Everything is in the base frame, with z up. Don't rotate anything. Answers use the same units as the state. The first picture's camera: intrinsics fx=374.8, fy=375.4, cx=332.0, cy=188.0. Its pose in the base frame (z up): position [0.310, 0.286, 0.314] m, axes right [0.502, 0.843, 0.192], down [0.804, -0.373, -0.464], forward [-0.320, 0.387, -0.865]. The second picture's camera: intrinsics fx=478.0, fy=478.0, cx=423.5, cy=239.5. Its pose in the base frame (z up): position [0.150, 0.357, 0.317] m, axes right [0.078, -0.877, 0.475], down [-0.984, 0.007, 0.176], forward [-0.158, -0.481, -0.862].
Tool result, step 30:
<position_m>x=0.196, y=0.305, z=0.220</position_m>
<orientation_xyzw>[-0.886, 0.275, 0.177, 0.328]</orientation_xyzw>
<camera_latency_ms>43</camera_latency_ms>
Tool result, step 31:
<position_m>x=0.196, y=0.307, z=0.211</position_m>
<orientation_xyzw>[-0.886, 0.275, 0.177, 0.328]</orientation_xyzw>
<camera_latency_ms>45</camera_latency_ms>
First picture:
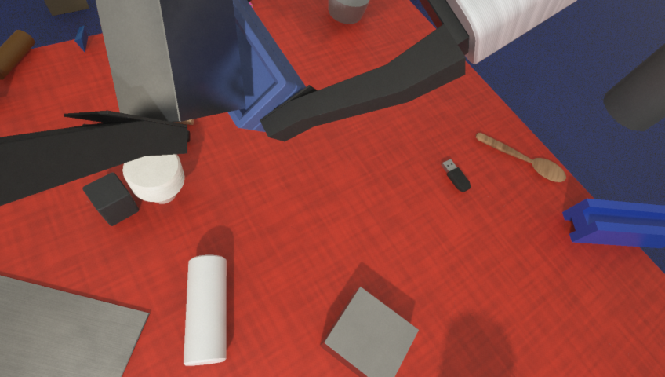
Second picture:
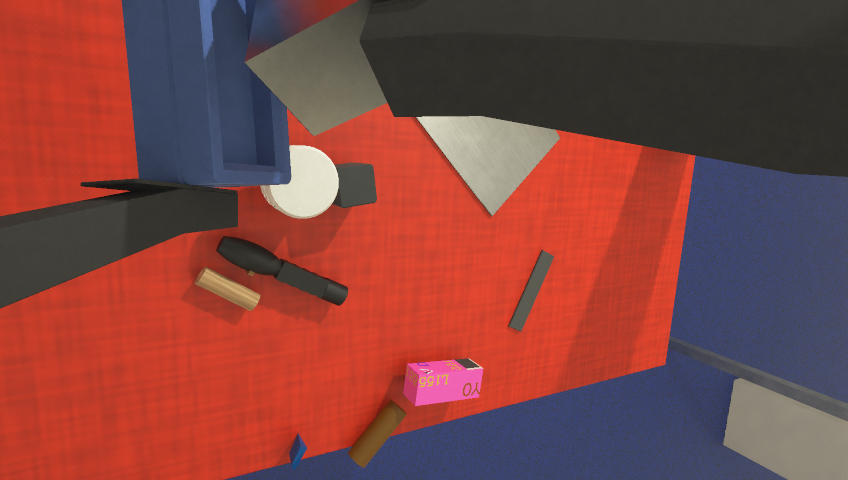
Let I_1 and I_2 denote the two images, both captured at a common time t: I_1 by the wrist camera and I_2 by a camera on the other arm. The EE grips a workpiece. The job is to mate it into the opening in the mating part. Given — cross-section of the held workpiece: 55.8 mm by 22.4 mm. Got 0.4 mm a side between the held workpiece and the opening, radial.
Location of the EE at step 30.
x=0.196, y=0.305, z=0.220
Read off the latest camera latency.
45 ms
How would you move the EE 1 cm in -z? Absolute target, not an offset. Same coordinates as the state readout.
x=0.196, y=0.307, z=0.201
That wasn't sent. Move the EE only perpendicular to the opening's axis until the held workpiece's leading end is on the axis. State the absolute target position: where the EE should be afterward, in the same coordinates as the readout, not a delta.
x=0.192, y=0.304, z=0.209
